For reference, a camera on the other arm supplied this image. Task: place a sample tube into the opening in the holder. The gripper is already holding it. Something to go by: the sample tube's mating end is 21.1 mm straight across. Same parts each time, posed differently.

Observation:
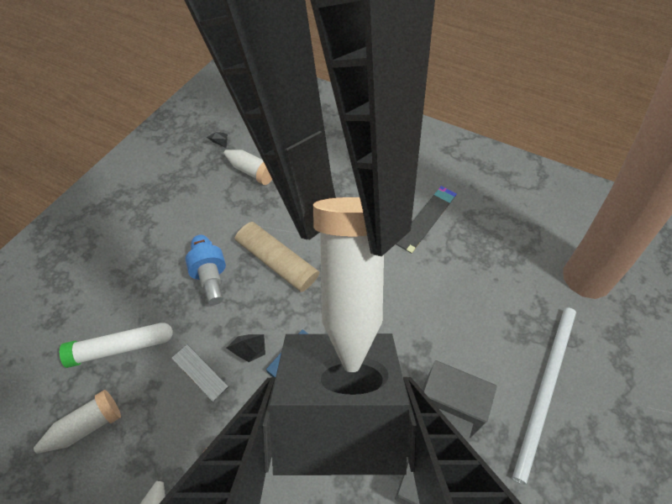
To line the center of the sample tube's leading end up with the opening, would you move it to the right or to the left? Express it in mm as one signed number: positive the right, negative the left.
0.0
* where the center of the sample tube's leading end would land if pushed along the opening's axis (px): (351, 373)
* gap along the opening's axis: 2.2 mm

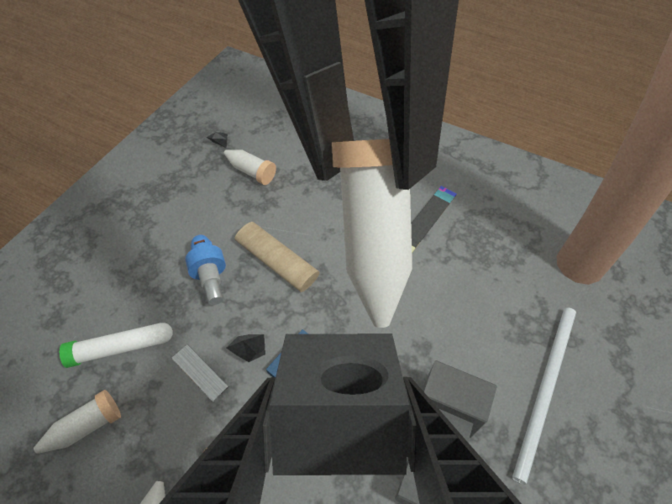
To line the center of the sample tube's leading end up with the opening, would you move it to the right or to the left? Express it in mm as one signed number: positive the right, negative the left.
-10.0
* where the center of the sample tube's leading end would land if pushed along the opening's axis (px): (380, 385)
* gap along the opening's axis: 23.0 mm

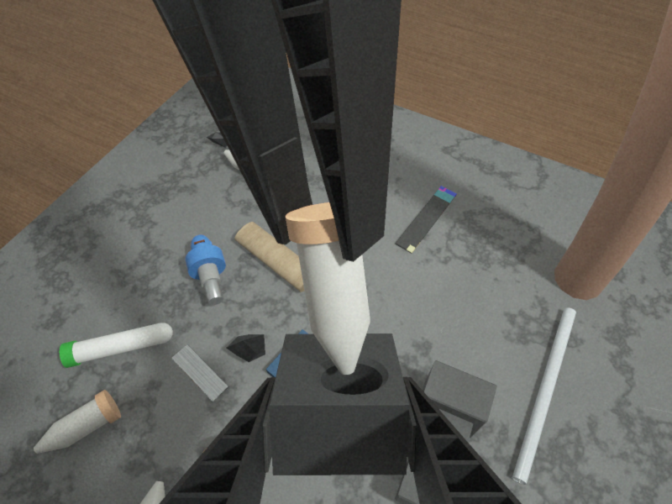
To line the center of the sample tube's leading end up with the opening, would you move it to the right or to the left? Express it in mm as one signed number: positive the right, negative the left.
+1.7
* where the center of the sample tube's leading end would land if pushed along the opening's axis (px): (347, 371)
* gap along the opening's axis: 0.5 mm
